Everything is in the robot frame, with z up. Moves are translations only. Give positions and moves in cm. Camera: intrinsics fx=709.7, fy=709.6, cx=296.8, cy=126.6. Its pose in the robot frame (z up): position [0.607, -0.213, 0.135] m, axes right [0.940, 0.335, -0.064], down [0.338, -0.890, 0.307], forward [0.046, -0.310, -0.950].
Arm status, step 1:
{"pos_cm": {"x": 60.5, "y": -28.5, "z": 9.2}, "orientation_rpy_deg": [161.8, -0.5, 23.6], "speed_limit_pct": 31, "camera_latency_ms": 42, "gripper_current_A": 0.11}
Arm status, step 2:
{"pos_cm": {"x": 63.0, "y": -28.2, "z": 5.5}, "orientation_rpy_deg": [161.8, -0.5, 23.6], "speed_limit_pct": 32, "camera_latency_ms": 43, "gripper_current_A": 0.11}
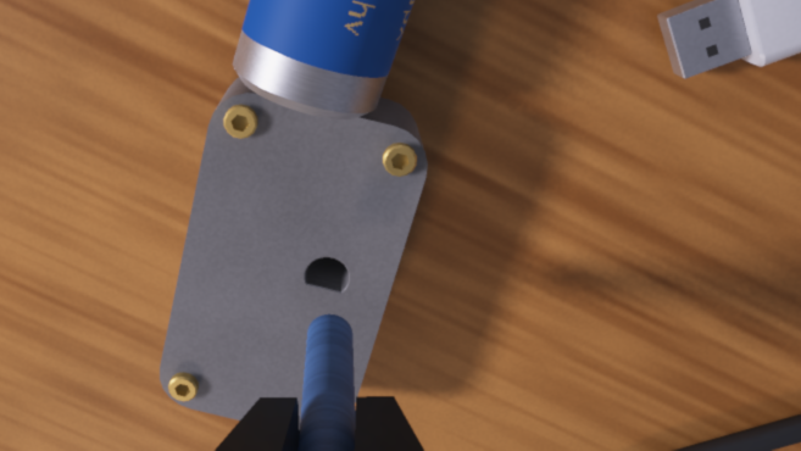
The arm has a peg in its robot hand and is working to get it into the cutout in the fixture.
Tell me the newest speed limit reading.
32%
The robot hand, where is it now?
{"x": 63.0, "y": -28.2, "z": 5.5}
